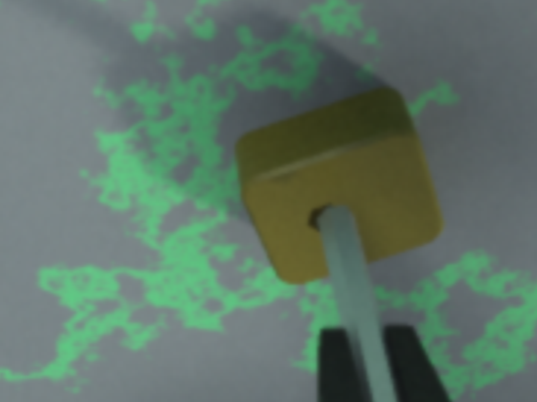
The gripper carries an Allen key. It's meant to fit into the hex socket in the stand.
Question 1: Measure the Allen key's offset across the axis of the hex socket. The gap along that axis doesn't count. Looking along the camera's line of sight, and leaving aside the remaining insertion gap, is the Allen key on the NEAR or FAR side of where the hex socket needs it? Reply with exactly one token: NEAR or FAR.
NEAR

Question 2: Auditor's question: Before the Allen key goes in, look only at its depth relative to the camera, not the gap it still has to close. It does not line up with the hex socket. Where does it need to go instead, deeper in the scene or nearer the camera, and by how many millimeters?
Deeper in the scene, 4 mm

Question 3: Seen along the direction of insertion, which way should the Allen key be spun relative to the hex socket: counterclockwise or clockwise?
It should be spun counterclockwise.

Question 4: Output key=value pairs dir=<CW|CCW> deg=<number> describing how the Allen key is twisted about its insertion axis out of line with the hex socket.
dir=CW deg=21

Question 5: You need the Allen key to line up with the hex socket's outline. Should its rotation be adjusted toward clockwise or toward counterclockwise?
It should be adjusted toward counterclockwise.

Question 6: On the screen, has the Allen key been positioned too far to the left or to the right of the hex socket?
It has been positioned too far to the right.

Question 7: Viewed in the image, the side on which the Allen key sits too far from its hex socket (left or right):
Right

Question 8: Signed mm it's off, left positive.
-2 mm
